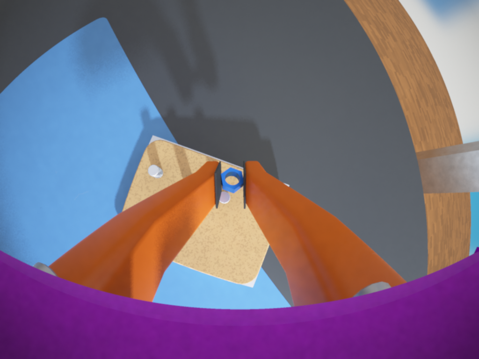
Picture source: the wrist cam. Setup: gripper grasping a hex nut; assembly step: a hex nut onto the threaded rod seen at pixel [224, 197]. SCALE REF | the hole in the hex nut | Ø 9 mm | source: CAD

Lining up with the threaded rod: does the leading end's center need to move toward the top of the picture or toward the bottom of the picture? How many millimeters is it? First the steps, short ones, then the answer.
Leading end at (231, 182), threaded rod at (224, 197)
Gap along the axis ≈ 7.1 mm
Pushed straight on, it lands at (231, 183)
Its miss has a component of 13.6 px toward the top of the picture
Scale that way ≈ 1.52 px/mm
Offset = 13.6 / 1.52 = 8.9 mm
=> 8.9 mm down
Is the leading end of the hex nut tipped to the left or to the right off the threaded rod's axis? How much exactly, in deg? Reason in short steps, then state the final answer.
Leading end at (231, 182)
10 mm back along its center line: (232, 175)
If it were straight, that would be at (232, 180)
The difference has a component of 0.3 px to the right
At about 1.72 px/mm, that's 0.3 / 1.72 = 0.2 mm
Its tail end leans asin(0.2 / 10) = 1° that way, so its leading end points to the left
=> 1° left
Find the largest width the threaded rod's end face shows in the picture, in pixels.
12
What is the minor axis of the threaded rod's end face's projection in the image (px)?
12
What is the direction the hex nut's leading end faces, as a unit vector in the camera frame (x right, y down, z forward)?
[-0.11, 0.41, 0.91]
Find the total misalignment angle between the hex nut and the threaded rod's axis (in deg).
17
